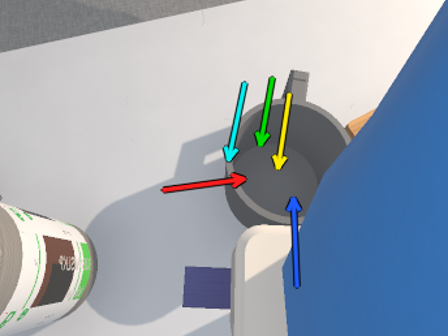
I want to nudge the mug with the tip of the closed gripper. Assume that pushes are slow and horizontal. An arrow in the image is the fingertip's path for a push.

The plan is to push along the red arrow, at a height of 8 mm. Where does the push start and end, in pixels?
From (163, 190) to (243, 179)

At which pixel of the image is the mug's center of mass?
(280, 167)

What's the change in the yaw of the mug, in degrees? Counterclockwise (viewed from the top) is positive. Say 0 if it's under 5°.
0
